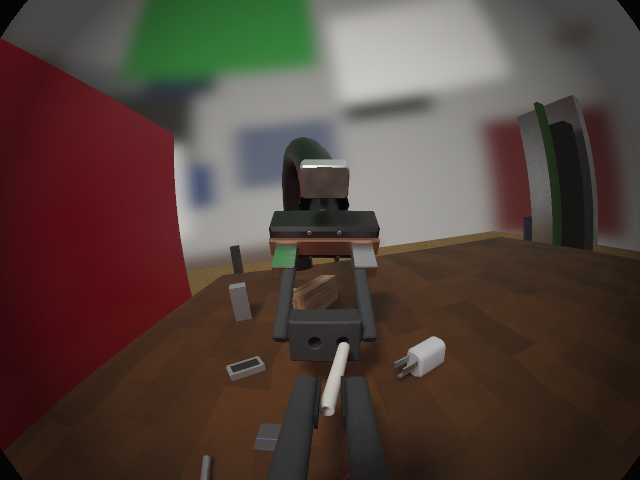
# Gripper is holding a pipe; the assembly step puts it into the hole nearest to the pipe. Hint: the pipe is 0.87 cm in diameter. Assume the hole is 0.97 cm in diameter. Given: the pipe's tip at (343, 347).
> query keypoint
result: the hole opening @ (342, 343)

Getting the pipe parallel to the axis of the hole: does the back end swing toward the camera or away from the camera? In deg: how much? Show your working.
Tip at (343, 347)
50 mm back along its center line: (332, 387)
If it were straight, that would be at (350, 388)
The difference has a component of 2.3 px toward the camera
At about 1.27 px/mm, that's 2.3 / 1.27 = 1.8 mm
Its back end leans asin(1.8 / 50) = 2° that way, so its tip points away from the camera
Final answer: Away, 2°
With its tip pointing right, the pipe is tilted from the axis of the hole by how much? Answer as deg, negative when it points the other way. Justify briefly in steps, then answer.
Tip at (343, 347)
50 mm back along its center line: (332, 387)
If it were straight, that would be at (350, 388)
The difference has a component of 17.6 px left
At about 1.77 px/mm, that's 17.6 / 1.77 = 9.9 mm
Its back end leans asin(9.9 / 50) = 11° that way, so its tip points right
Final answer: 11
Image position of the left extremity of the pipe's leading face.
(338, 347)
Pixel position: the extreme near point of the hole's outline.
(342, 337)
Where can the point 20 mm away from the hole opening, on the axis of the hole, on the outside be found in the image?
(345, 356)
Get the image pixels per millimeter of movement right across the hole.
1.3
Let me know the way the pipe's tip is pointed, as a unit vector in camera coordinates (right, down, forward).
[0.20, -0.08, 0.98]
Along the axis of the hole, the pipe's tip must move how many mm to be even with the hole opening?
9.1 mm
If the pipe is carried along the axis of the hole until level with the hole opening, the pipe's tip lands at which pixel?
(343, 341)
